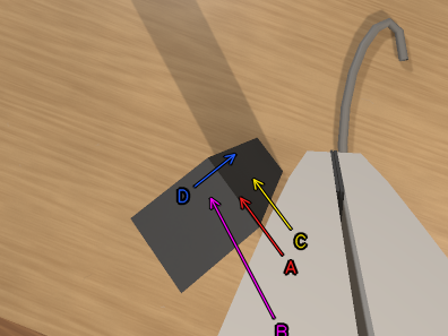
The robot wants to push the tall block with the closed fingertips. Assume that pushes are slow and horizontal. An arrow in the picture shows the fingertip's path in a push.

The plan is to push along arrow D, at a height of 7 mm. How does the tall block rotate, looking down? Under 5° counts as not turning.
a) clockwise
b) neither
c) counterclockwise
a
